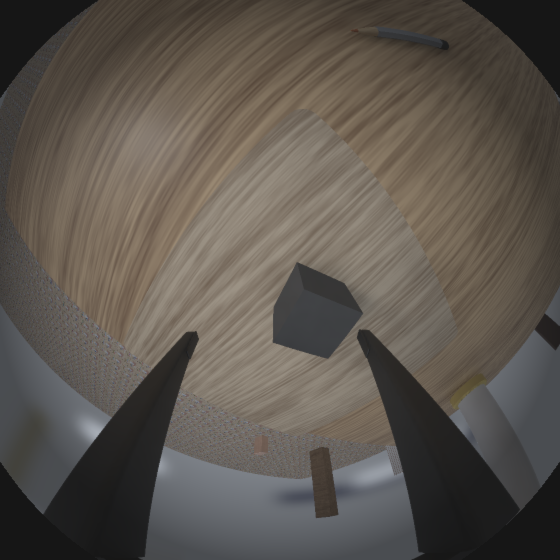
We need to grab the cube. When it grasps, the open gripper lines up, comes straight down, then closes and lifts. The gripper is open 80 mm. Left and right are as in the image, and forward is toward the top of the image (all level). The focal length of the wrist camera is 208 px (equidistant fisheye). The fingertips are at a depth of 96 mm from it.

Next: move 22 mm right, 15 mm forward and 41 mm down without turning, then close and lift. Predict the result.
It slips out as the fingers close.
